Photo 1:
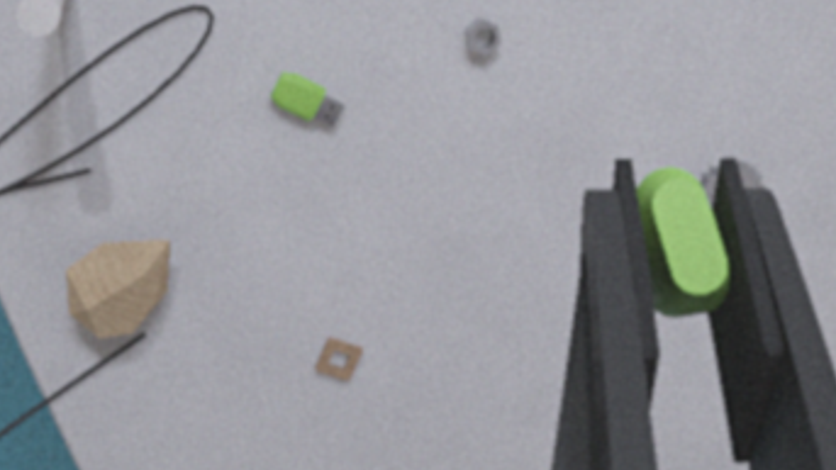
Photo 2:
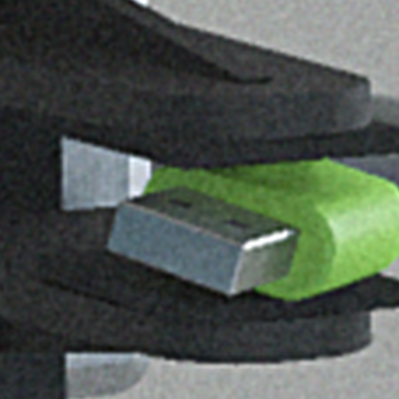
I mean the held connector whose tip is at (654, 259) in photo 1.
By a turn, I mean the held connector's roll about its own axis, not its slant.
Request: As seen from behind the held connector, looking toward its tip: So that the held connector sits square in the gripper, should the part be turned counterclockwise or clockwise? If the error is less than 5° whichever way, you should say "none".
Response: clockwise

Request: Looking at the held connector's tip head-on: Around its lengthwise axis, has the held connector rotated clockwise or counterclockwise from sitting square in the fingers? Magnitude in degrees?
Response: 16° clockwise

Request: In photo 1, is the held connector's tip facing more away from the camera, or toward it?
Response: away

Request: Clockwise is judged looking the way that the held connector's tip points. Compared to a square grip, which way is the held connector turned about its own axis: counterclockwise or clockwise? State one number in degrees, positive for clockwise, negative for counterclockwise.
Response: -16

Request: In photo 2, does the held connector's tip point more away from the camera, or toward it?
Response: toward
